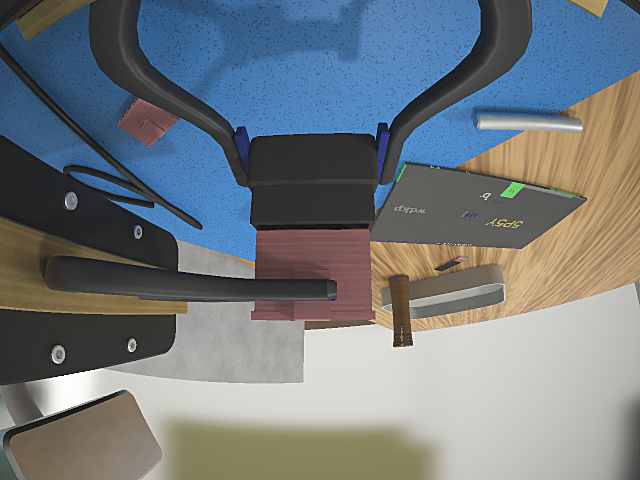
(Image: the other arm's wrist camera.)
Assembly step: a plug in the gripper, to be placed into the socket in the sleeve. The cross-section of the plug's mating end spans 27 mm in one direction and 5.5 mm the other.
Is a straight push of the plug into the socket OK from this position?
Yes. It's lined up and straight, so push it straight in.
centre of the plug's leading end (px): [312, 231]
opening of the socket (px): [312, 227]
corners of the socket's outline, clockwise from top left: [256, 225], [369, 223], [366, 229], [261, 231]
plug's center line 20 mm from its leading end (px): [313, 314]
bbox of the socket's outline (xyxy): [256, 223, 369, 231]
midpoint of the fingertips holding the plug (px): [335, 291]
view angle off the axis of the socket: 75°
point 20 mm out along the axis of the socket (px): [313, 309]
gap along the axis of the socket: 1.1 mm
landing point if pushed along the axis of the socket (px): [312, 227]
